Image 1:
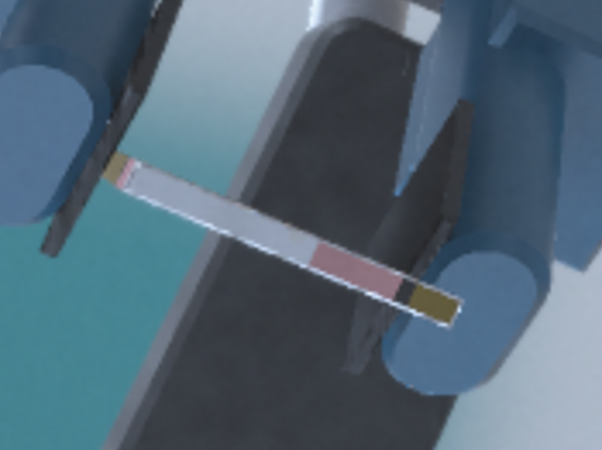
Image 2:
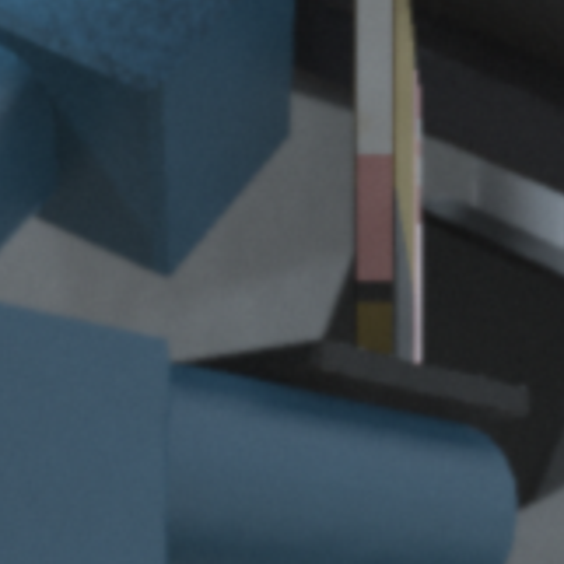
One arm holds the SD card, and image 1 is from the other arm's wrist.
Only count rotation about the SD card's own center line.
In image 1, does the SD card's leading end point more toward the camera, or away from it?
toward
